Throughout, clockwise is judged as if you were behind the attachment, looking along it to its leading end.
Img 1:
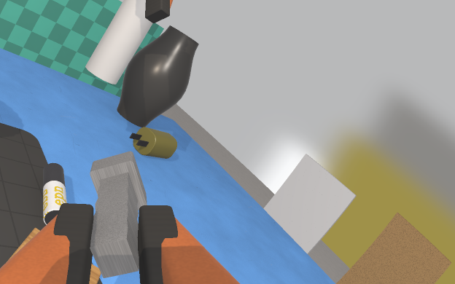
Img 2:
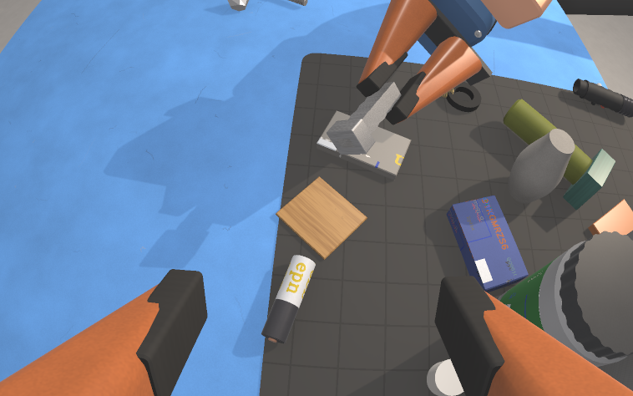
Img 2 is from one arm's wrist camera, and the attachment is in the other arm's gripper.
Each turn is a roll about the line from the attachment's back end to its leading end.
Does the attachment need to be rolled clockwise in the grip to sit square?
yes
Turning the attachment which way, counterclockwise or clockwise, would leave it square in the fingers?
clockwise
